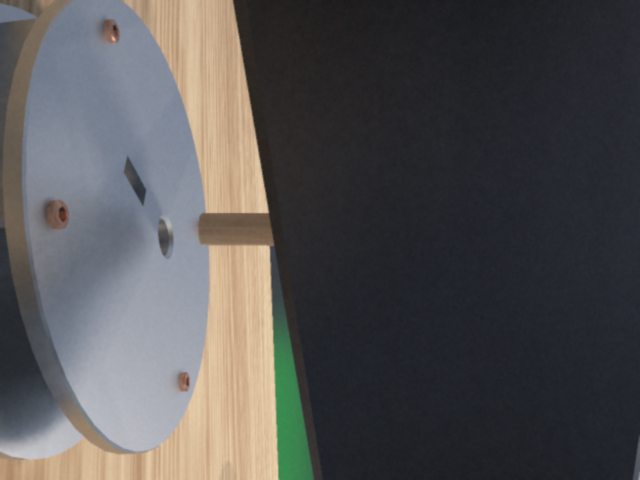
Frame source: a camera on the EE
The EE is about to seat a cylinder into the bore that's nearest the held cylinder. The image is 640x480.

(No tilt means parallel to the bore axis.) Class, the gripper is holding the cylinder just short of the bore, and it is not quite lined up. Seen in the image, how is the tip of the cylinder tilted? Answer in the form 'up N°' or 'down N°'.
up 5.3°

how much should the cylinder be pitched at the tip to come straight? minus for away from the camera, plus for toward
-7.9°

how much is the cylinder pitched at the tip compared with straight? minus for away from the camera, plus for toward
+7.9°

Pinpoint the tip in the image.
[200, 229]

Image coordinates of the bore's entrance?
[166, 236]

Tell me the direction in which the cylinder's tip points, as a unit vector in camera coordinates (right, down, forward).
[-1.00, 0.00, -0.05]

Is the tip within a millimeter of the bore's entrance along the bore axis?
no

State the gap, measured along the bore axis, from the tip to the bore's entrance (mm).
8.5 mm

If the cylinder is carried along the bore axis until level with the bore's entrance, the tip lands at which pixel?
[165, 232]

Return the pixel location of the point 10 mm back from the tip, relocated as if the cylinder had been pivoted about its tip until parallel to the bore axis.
[242, 225]
